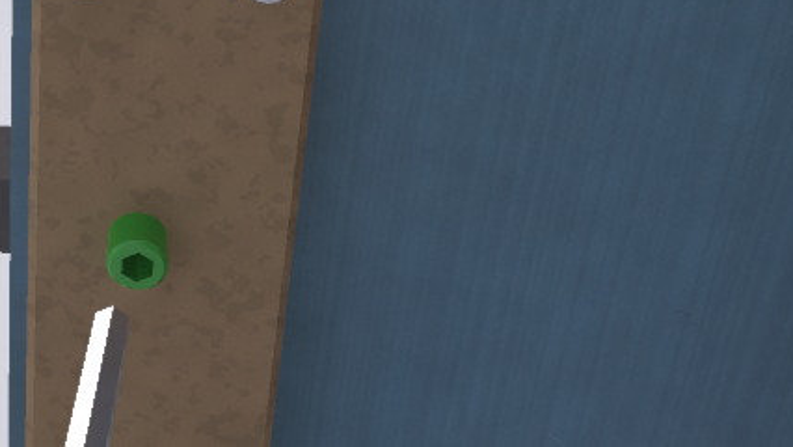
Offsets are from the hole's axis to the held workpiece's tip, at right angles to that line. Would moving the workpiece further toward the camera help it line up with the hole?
No

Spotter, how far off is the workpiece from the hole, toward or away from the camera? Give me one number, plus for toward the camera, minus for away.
+5.8 mm

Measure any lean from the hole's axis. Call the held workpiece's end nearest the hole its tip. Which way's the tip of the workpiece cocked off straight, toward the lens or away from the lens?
Away

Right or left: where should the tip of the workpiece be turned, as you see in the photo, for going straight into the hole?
left

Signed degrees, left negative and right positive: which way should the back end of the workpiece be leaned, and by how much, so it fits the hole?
+5°

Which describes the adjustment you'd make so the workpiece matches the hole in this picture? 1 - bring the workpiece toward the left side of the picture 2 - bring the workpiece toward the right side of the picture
2

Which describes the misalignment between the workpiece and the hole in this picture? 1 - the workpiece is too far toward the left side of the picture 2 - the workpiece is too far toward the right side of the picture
1

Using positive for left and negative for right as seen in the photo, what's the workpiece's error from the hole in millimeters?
+2.2 mm
